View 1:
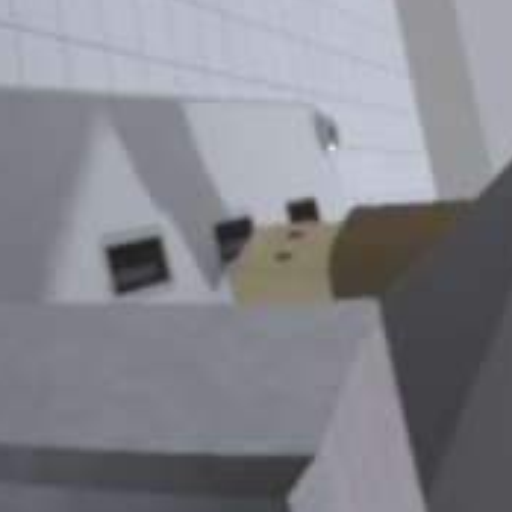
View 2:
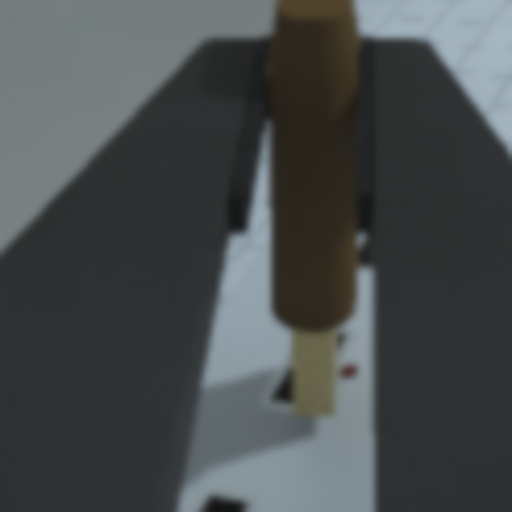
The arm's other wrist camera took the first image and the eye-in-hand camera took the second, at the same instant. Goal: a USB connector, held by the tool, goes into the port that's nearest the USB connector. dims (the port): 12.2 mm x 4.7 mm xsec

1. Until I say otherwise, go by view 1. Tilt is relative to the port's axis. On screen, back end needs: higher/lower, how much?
Higher, 8.9°
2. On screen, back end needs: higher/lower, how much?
Higher, 8.9°
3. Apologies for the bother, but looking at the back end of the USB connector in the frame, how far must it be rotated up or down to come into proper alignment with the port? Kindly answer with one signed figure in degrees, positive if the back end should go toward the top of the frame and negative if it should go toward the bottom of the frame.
+8.9°
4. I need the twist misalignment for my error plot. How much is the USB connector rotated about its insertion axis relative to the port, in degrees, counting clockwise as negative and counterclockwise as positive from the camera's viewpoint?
21.3°
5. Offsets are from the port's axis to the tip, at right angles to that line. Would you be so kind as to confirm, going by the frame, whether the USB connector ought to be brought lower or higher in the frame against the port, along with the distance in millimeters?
Higher, 3 mm
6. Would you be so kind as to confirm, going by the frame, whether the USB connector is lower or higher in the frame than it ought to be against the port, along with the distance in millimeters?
Lower, 3 mm
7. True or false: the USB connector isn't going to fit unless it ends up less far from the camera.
False
